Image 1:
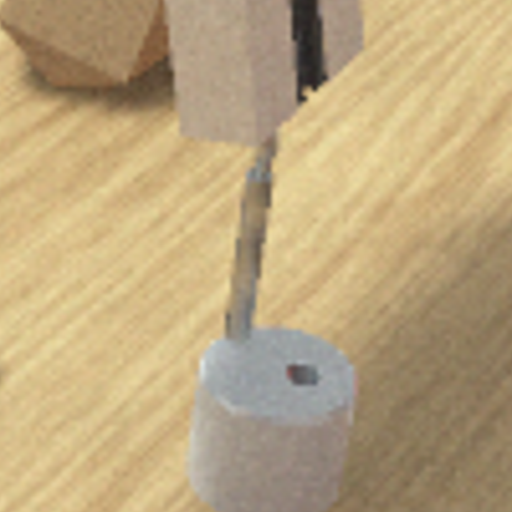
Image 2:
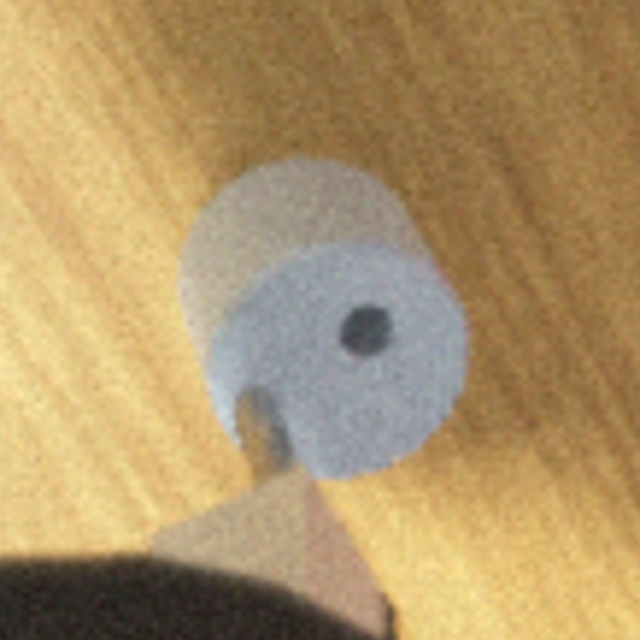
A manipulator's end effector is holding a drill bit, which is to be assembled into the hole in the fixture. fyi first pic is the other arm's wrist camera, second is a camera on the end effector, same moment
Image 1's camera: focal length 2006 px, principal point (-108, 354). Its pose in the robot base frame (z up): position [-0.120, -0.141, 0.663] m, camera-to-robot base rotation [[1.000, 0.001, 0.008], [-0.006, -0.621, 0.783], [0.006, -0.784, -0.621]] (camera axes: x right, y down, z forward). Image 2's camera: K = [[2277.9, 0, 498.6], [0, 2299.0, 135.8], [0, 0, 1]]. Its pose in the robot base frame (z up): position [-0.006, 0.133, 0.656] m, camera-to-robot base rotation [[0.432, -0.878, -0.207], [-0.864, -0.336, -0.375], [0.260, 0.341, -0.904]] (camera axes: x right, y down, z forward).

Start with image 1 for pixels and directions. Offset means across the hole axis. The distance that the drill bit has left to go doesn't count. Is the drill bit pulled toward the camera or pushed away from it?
pushed
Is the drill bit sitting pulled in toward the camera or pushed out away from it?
Pushed out away from the camera, 4.3 mm.
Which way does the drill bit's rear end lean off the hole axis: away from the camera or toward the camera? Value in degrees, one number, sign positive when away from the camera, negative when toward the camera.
2
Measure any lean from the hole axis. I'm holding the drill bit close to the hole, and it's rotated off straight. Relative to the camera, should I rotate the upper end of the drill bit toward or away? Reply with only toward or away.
toward
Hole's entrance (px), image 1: (304, 374)
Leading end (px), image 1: (237, 336)
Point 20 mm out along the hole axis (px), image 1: (325, 254)
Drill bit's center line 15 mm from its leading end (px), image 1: (250, 245)
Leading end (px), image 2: (254, 406)
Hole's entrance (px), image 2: (367, 332)
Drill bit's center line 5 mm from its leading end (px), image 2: (263, 434)
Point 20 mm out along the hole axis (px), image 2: (424, 449)
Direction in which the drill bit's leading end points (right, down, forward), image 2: [-0.24, -0.33, 0.92]
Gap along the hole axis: 1.5 mm
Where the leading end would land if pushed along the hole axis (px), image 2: (251, 397)
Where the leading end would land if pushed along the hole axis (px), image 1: (236, 344)
